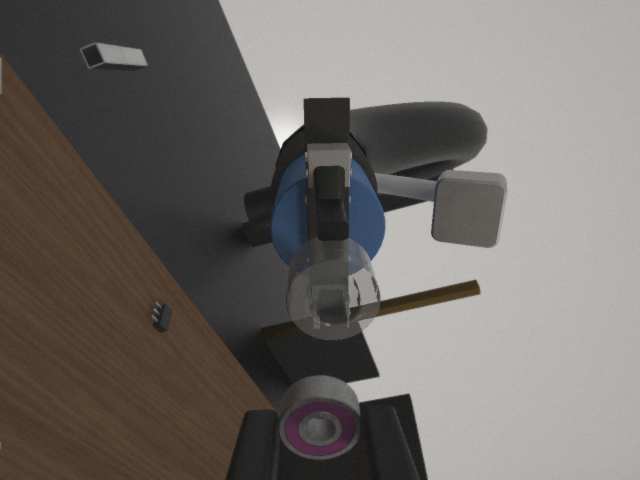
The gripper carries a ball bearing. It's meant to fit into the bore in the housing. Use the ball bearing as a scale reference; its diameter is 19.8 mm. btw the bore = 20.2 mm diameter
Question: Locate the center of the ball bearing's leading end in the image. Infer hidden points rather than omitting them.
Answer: [319, 407]
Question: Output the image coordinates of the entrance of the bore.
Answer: [333, 302]
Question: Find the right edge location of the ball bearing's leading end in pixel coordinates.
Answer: [358, 405]
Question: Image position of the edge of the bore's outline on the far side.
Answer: [334, 324]
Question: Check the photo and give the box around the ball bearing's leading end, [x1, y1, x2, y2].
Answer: [280, 375, 358, 436]
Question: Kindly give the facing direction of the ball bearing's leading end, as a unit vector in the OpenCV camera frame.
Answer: [-0.02, -0.36, 0.93]
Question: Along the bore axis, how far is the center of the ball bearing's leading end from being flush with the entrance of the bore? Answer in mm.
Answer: 50.9 mm
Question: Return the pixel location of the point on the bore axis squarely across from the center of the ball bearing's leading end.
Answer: [344, 411]
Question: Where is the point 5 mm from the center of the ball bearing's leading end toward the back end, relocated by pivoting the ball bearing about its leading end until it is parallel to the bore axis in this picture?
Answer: [320, 423]
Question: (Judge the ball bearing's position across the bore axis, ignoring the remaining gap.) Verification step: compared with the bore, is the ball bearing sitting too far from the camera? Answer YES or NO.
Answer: NO
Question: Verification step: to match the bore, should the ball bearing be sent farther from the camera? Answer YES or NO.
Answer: YES
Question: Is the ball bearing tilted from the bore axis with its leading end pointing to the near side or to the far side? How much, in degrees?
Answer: 2° to the far side
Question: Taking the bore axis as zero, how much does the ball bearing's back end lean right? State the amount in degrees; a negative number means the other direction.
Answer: 0
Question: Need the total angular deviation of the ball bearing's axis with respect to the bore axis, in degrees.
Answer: 2
